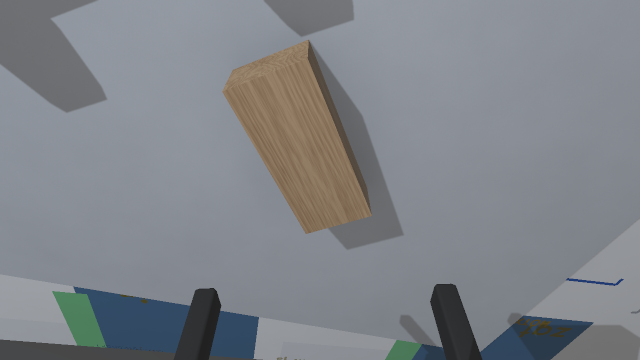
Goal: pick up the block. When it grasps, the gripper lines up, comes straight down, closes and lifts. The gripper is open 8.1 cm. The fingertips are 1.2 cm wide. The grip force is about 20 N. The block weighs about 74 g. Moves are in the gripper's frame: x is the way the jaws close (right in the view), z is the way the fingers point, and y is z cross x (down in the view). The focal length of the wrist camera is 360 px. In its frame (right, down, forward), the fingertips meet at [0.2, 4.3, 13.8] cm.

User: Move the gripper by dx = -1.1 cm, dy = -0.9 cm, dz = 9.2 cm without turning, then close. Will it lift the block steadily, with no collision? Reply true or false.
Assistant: true
